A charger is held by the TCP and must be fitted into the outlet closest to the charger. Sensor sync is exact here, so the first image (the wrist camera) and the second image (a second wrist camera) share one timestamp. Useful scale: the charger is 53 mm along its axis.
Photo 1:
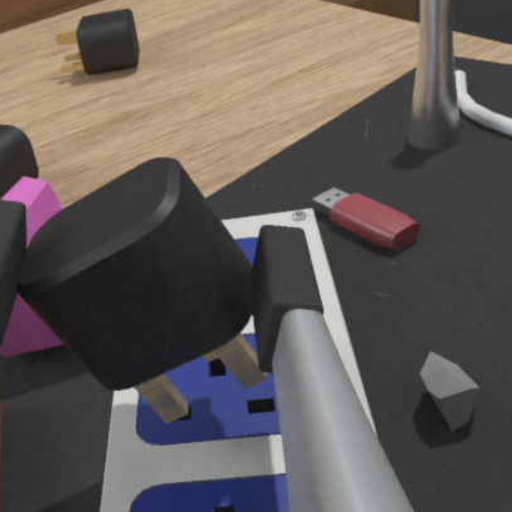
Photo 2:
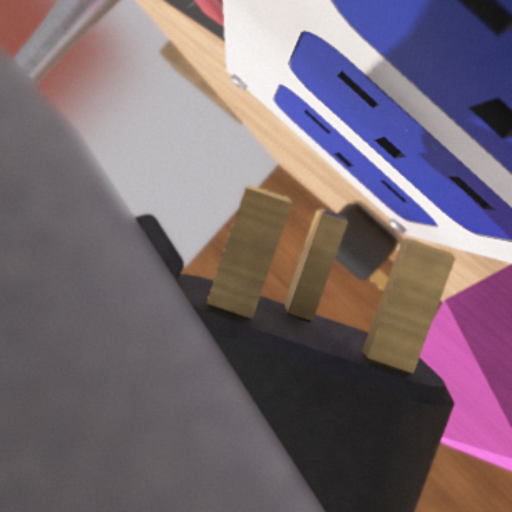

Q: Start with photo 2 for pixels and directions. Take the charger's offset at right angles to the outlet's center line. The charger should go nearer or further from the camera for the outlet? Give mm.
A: Further, 10 mm.
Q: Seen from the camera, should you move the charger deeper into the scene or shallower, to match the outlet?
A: Deeper
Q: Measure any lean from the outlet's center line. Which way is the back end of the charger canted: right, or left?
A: It's canted right.
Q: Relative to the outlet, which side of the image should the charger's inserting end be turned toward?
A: Right
